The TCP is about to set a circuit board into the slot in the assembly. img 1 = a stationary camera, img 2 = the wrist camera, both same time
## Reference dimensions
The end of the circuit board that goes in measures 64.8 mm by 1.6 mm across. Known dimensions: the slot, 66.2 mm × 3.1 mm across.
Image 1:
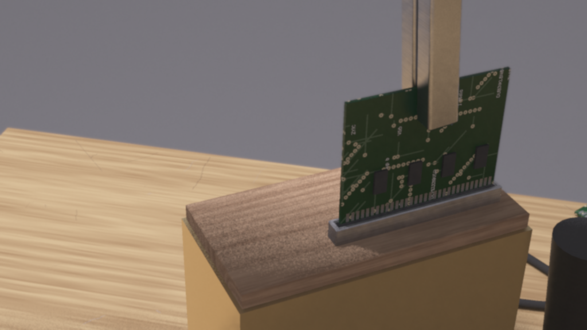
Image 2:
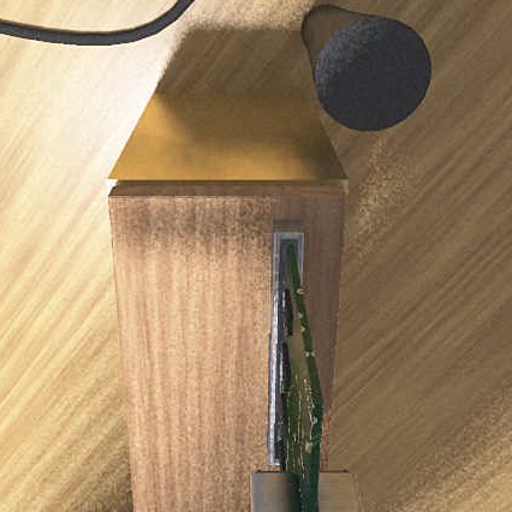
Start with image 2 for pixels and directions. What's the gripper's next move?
It's lined up and straight, so guide it straight in.
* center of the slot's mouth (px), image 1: [417, 202]
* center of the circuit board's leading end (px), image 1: [418, 202]
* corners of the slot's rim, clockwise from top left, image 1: [335, 221], [491, 180], [495, 184], [339, 226]
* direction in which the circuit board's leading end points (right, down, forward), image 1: [-0.01, 0.84, 0.54]
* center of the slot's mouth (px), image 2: [284, 359]
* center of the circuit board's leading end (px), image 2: [285, 359]
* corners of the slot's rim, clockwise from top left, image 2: [282, 240], [295, 240], [286, 460], [275, 460]
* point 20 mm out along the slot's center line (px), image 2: [292, 422]
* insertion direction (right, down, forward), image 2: [0.00, -0.35, 0.94]
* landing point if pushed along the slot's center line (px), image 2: [285, 359]
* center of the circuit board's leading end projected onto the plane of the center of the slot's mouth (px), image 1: [418, 202]
